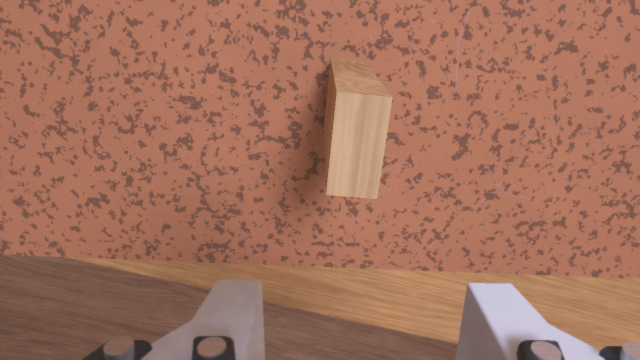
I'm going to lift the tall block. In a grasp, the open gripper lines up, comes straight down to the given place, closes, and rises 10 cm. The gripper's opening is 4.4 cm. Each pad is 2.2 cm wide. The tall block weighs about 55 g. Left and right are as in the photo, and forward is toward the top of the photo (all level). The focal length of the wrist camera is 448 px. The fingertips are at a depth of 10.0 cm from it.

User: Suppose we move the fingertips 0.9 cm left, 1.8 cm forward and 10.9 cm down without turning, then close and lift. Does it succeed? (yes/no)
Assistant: no

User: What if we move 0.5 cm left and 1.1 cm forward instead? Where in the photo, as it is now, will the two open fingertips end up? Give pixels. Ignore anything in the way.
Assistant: (237, 279) and (443, 281)

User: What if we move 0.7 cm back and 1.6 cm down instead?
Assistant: (272, 302) and (439, 304)

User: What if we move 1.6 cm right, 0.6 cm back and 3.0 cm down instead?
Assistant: (330, 271) and (482, 273)

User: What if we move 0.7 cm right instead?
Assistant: (293, 321) and (491, 324)

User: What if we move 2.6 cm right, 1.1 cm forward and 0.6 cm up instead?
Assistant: (384, 300) and (603, 302)

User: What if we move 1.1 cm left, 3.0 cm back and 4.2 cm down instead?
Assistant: (250, 312) and (381, 314)
